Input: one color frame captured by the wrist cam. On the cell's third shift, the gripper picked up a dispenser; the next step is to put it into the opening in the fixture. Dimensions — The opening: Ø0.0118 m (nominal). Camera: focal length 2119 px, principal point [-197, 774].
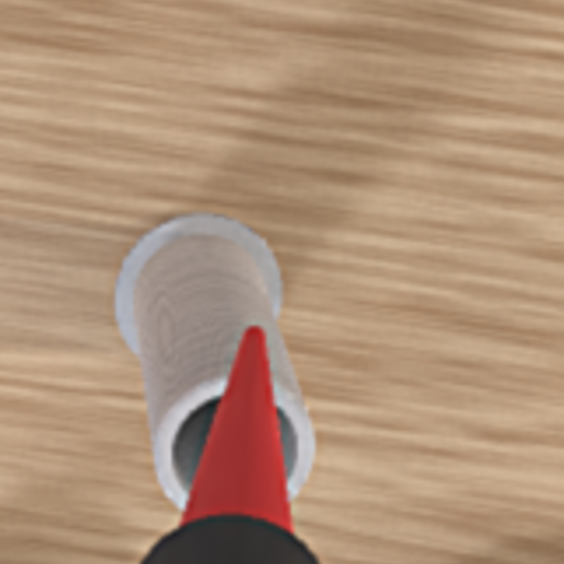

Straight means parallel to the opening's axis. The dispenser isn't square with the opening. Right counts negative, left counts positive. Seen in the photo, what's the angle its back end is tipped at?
7.4°
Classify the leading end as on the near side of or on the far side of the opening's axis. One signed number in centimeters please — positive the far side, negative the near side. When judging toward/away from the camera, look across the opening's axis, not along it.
-1.42
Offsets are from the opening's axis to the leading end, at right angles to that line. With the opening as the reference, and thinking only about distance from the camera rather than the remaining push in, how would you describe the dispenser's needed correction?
Further from the camera
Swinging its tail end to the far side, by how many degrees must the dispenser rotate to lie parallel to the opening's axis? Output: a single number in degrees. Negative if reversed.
-0.8
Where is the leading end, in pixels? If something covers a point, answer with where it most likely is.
[254, 336]
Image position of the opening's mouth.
[234, 452]
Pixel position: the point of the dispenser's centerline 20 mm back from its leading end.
[245, 426]
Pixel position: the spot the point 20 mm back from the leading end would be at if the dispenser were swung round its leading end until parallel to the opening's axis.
[277, 414]
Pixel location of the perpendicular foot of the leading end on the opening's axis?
[245, 497]
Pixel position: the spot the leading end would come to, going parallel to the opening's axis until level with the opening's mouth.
[242, 298]
